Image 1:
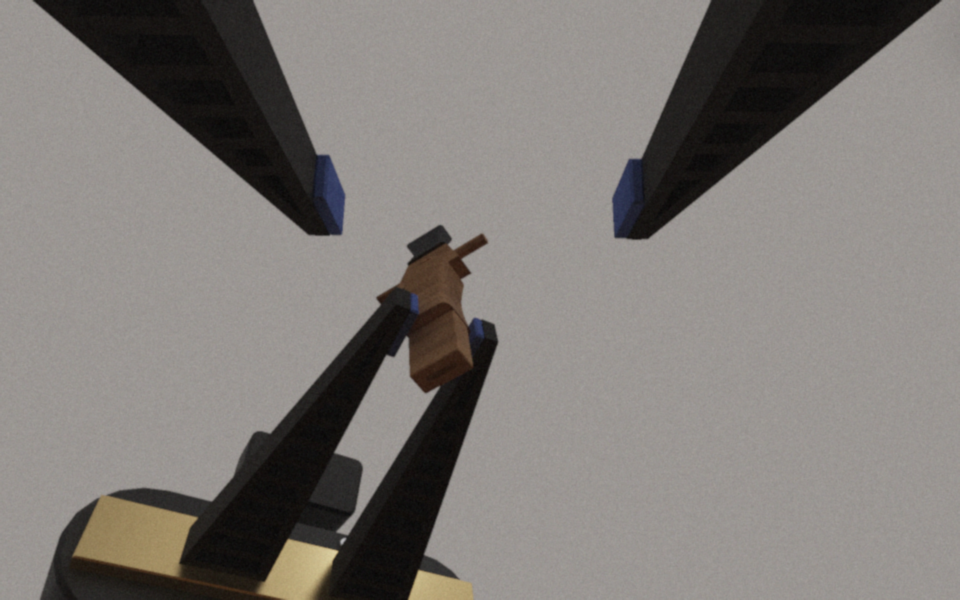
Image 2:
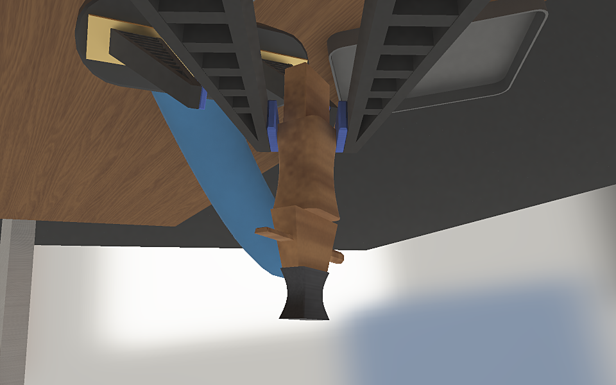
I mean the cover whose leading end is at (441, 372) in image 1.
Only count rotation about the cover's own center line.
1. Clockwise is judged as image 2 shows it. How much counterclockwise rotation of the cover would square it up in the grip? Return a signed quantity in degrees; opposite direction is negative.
-31

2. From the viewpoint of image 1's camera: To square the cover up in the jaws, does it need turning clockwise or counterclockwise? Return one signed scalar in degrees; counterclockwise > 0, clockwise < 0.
+31

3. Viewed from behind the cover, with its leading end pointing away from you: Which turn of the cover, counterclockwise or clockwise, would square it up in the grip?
Clockwise

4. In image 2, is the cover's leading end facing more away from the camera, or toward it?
Away

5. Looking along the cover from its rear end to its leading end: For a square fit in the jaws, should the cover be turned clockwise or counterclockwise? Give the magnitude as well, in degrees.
Clockwise, 31 deg
